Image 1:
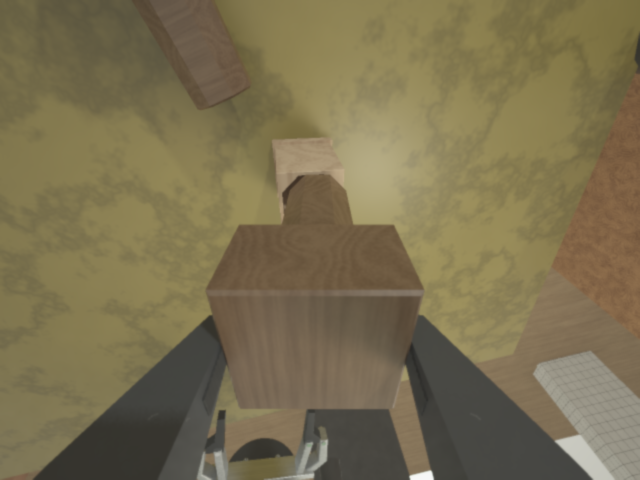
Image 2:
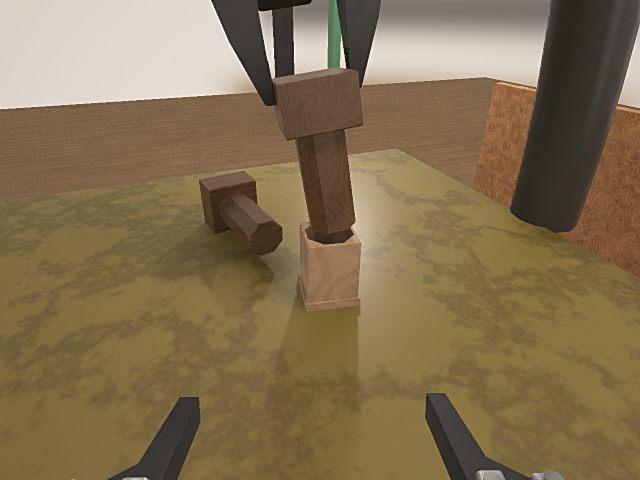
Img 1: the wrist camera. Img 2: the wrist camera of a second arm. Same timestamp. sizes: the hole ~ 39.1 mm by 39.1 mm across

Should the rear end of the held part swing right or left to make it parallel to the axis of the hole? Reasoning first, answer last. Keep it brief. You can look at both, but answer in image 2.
Tip at [332, 224]
50 mm back along its center line: [324, 168]
If it were straight, that would be at [334, 168]
The difference has a component of 10.0 px left
At about 1.27 px/mm, that's 10.0 / 1.27 = 7.9 mm
Its rear end leans asin(7.9 / 50) = 9° that way, so its tip points right
=> Right
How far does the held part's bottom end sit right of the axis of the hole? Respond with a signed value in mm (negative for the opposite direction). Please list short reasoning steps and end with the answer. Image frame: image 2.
Tip at [332, 224], hole at [329, 231]
Gap along the axis ≈ 5.0 mm
Pushed straight in, it lands at [332, 229]
Its miss has a component of 3.5 px right
Scale that way ≈ 1.18 px/mm
Offset = 3.5 / 1.18 = 3.0 mm
=> 3.0
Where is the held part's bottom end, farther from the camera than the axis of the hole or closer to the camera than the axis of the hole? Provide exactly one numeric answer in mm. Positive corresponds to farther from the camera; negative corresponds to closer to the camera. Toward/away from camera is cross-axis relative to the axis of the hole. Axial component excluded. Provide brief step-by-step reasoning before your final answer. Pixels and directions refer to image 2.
Image 2: tip at [332, 224], hole at [329, 231]
Image 1: tip at [318, 200], hole at [311, 201]
Let g be the gap along the axis, d the offset away from image 2's camera, and s the offset to the right in image 2
s ≈ 3.0 mm
In image 2 it looks 6.3 mm out along the axis: 0.87 g + 0.49 d = 6.3
In image 1 it looks 0.3 mm out along the axis: 0.49 g - 0.79 d + 0.37 s = 0.3
Solving: g = 4.9 mm, d = 4.1 mm
=> 4.1
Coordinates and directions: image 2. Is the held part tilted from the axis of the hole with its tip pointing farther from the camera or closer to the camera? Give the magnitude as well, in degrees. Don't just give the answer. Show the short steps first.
If it were straight, the held part would be seen about 62° from end-on
It's seen about 65° from end-on
Its rear end leans 65 - 62 = 3° farther from the camera, so its tip points closer to the camera
=> 3 deg closer
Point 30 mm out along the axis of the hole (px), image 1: [317, 225]
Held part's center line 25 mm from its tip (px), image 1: [317, 217]
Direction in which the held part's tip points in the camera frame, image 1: [0.00, -0.53, 0.85]
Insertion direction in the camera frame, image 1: [-0.14, -0.59, 0.80]
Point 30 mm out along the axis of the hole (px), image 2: [329, 199]
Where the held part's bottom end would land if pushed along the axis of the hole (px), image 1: [317, 197]
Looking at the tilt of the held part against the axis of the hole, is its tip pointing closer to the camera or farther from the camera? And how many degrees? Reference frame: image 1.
6 deg farther
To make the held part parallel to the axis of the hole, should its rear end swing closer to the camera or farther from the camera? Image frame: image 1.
Farther
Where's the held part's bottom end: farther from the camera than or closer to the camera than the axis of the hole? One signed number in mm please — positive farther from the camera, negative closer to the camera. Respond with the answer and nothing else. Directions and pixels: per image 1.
-2.3
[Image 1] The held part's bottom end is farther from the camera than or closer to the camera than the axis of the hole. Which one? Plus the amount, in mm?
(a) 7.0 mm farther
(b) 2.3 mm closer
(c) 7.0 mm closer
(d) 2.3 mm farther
b
